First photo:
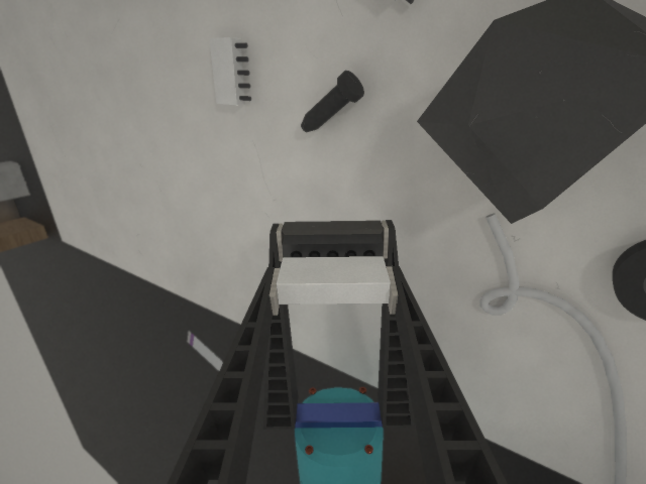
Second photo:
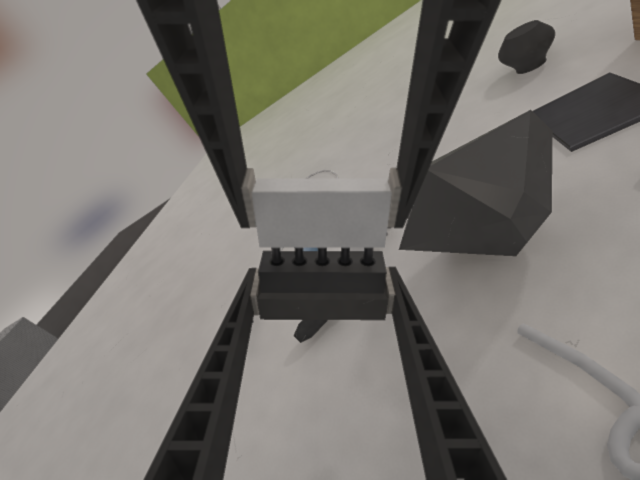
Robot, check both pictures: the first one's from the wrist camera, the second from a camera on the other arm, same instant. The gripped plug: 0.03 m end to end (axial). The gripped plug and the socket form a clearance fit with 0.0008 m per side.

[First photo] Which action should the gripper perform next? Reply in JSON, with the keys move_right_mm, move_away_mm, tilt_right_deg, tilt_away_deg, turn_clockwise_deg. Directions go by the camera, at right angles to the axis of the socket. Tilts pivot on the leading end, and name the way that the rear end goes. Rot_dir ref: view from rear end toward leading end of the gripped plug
{"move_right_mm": 0.0, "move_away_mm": 0.0, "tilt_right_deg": 0, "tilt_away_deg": 0, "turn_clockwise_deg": 0}
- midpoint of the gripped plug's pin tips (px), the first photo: [332, 256]
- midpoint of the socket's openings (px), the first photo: [332, 255]
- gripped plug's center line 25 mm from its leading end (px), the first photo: [333, 287]
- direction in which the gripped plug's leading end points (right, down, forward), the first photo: [0.02, -0.44, 0.90]
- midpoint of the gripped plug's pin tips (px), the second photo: [322, 260]
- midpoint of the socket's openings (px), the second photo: [322, 261]
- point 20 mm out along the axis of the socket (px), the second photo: [321, 212]
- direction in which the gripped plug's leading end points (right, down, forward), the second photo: [0.01, 0.80, 0.59]
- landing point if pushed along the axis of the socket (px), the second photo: [322, 261]
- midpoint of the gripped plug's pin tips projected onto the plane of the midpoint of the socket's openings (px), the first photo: [332, 255]

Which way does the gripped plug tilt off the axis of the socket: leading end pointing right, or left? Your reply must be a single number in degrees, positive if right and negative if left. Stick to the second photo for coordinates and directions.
0
